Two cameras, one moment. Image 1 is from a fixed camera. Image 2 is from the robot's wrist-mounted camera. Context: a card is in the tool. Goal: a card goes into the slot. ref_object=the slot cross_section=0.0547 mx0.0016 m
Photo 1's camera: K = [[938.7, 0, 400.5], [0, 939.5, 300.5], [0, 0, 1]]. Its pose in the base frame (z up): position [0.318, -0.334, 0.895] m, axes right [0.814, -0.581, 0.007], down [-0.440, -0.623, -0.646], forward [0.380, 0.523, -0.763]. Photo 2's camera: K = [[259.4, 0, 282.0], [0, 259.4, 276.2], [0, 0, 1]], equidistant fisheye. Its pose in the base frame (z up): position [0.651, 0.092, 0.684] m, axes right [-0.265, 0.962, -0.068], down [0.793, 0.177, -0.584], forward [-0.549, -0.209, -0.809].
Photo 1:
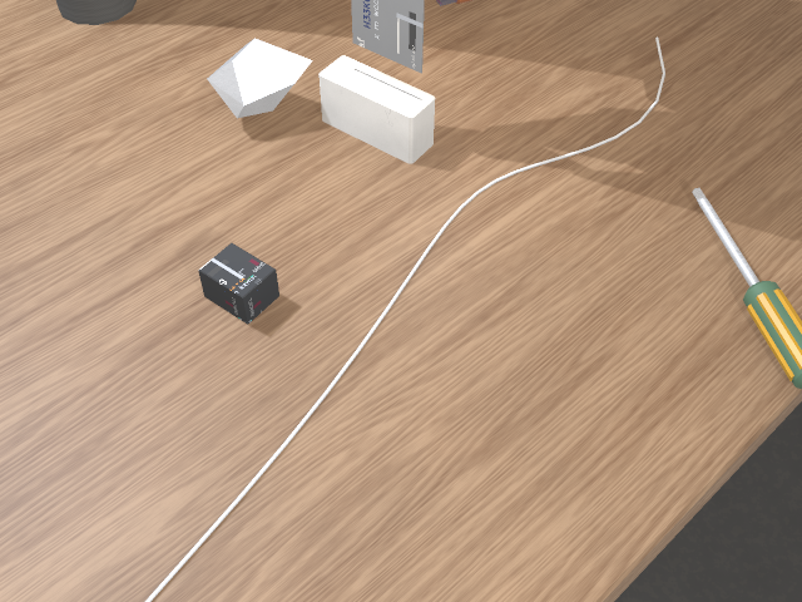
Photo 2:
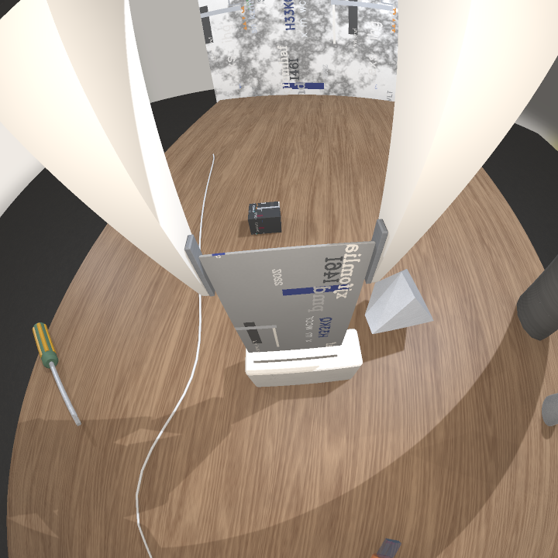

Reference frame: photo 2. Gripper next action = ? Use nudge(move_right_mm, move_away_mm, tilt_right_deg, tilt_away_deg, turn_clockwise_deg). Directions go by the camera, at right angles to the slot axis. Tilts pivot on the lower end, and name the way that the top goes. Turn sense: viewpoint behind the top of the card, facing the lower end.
nudge(-0.1, 0.0, 0, 0, 0)
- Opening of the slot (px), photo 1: (387, 84)
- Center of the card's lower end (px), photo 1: (387, 57)
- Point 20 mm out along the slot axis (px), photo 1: (387, 57)
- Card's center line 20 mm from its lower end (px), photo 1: (386, 30)
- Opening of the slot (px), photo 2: (295, 359)
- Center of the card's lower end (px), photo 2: (294, 349)
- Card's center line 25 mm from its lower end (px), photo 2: (293, 332)
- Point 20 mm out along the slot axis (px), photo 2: (294, 349)
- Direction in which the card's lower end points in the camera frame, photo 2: [0.07, 0.58, 0.81]
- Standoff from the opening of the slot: 20.0 mm
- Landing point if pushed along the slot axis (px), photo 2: (295, 359)
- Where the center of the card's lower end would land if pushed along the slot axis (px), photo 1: (387, 83)
